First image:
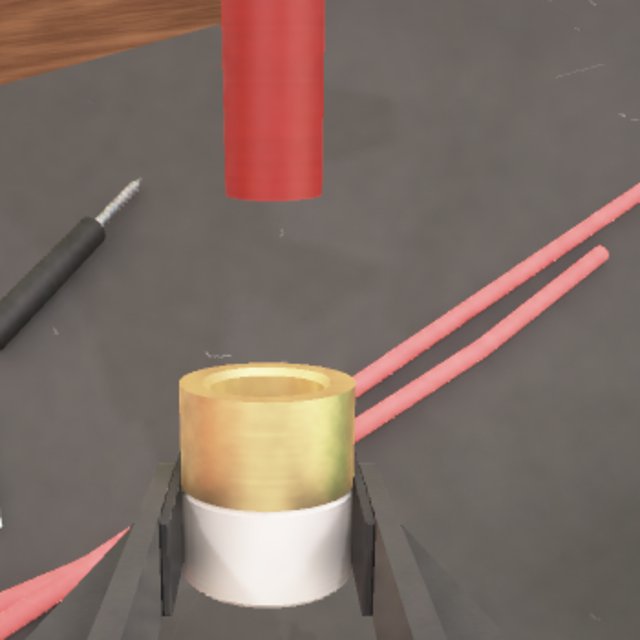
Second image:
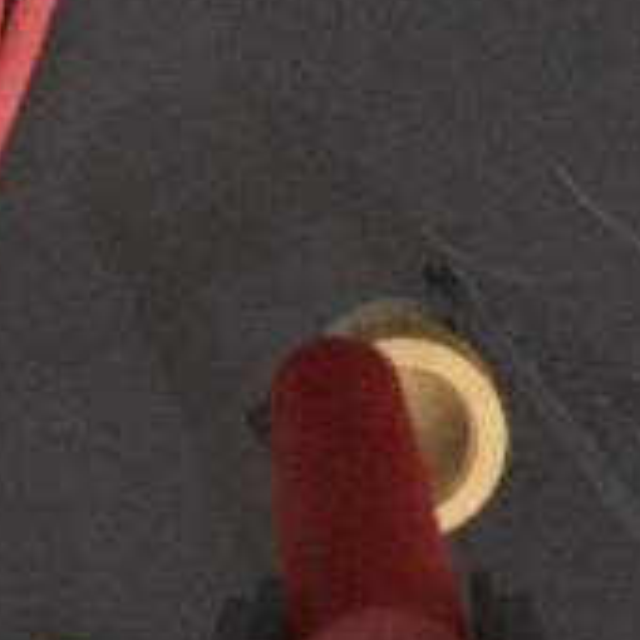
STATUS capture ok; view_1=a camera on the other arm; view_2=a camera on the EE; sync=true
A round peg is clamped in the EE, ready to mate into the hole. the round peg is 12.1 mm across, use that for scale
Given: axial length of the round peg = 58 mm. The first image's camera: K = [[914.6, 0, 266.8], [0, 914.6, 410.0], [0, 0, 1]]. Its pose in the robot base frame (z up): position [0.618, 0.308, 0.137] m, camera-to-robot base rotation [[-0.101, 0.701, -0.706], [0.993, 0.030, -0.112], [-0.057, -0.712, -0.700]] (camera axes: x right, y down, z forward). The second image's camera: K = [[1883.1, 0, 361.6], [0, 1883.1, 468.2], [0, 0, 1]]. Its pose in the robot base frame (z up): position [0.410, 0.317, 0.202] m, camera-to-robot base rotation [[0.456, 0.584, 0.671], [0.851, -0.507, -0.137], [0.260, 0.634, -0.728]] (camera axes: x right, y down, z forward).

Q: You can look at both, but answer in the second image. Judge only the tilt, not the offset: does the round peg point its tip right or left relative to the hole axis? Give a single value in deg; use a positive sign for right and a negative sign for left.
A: -4
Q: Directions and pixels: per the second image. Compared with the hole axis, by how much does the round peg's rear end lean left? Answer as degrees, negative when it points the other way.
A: -4
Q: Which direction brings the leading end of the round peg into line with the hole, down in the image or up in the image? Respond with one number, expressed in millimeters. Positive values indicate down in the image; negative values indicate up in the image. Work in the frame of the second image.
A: +9
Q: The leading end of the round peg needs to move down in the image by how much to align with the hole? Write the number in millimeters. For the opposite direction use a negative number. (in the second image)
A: +9
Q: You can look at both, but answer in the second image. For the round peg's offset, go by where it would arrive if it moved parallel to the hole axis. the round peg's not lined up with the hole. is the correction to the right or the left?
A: to the right
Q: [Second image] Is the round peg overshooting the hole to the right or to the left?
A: left
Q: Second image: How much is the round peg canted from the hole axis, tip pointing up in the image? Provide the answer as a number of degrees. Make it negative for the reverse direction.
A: +5
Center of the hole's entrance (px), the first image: (267, 380)
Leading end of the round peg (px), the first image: (273, 193)
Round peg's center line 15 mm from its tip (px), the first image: (273, 66)
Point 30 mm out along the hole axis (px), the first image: (267, 118)
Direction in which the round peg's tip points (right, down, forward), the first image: [0.01, 0.93, 0.36]
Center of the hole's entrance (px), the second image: (401, 441)
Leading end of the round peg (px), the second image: (337, 400)
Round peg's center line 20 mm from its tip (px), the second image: (349, 479)
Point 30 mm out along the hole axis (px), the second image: (408, 526)
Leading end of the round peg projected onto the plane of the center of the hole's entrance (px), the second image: (340, 352)
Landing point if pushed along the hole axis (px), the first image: (273, 362)
